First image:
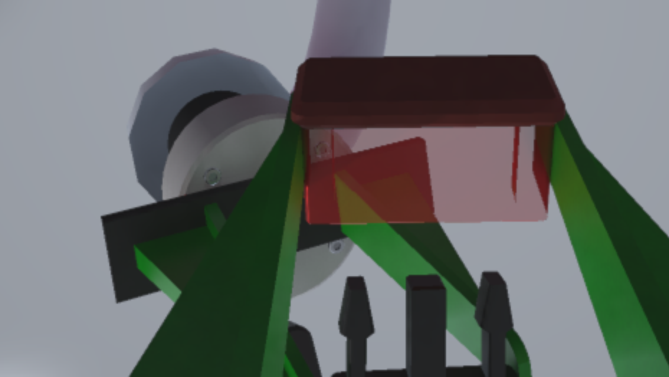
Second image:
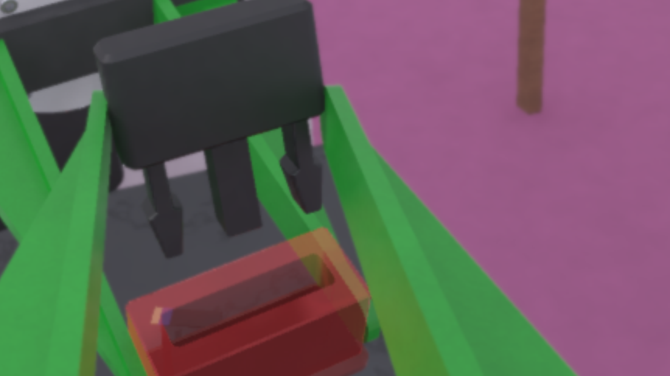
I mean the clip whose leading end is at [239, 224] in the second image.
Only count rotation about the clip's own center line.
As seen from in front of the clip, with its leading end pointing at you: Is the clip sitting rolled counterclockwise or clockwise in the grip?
clockwise

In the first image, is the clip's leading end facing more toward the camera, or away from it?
toward

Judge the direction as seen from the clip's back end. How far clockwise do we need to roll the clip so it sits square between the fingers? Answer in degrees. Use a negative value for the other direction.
14

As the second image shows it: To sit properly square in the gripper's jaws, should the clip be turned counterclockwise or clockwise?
clockwise

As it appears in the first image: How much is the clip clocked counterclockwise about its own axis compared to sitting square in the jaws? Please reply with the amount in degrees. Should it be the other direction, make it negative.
-14
